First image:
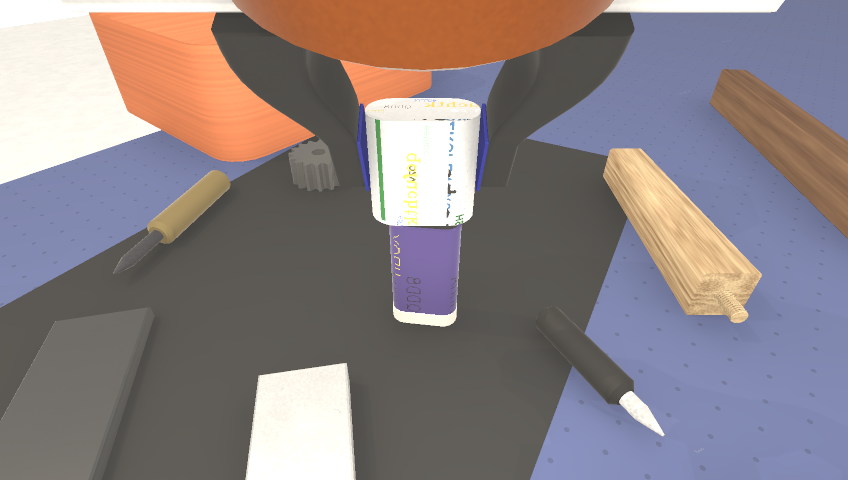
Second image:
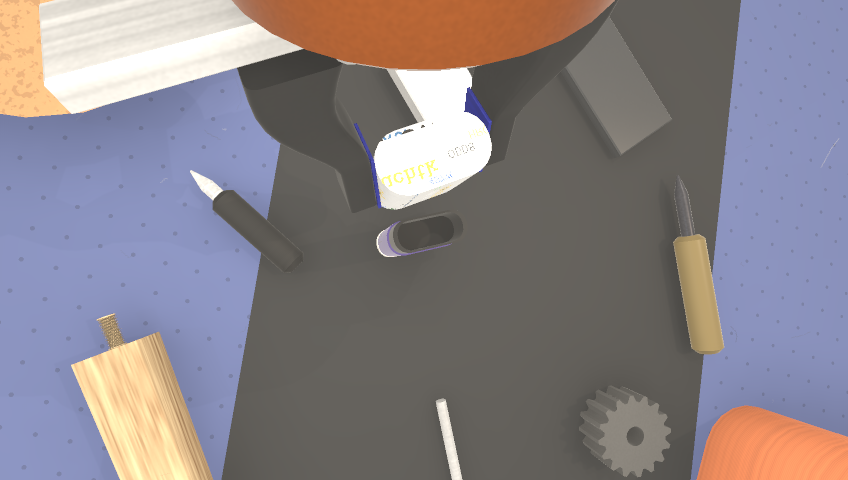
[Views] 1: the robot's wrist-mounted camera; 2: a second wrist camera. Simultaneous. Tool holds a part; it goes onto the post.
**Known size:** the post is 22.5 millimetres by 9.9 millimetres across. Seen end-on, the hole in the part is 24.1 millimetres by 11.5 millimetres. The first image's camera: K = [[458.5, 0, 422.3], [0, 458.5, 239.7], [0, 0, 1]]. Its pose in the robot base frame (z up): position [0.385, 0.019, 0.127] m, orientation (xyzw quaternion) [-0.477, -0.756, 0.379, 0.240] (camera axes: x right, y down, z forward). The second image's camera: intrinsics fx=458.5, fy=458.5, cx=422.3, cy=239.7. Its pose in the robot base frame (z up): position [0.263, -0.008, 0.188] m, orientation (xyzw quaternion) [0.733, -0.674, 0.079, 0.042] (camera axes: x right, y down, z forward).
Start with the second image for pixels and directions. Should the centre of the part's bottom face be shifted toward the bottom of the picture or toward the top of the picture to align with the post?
Down
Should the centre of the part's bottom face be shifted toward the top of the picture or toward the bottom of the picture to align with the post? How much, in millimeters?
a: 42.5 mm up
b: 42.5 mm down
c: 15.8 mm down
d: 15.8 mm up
c
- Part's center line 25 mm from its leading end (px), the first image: (422, 125)
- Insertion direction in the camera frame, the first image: [0.00, 0.80, 0.60]
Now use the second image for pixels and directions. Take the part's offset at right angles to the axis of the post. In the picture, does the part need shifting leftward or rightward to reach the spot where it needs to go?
It needs shifting rightward.
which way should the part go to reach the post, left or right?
right
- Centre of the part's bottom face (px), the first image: (422, 210)
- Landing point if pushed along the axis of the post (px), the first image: (422, 216)
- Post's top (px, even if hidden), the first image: (425, 186)
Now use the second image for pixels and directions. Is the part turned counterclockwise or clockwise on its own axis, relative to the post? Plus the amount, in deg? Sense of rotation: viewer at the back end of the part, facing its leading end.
Counterclockwise, 7.8°
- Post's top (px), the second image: (430, 231)
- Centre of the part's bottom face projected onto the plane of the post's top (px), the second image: (413, 177)
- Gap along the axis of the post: 1.8 mm
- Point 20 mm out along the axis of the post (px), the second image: (445, 225)
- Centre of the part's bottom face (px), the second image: (414, 176)
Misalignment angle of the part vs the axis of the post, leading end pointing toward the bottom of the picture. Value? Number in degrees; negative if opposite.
0.0
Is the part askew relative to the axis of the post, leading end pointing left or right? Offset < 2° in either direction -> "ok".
ok
